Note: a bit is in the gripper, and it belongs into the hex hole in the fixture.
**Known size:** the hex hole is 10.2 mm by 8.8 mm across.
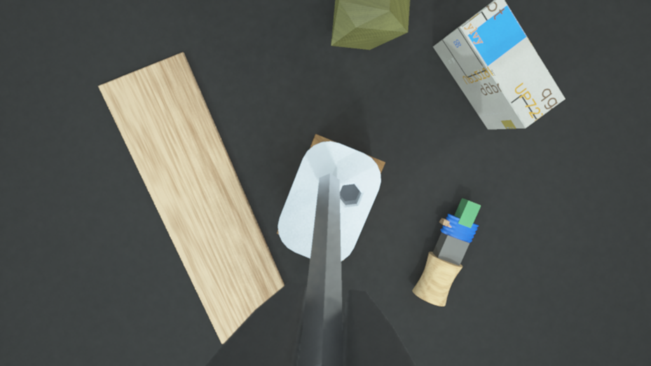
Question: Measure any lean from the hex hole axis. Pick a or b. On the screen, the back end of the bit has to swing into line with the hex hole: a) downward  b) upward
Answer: b
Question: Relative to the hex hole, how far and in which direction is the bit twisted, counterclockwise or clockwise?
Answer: It's twisted 16° counterclockwise.
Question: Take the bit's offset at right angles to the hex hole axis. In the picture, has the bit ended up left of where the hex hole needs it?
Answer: Yes
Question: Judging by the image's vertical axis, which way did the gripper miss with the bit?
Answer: Up
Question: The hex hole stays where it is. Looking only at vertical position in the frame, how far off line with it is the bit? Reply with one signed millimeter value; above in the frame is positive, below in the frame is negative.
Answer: +5.4 mm
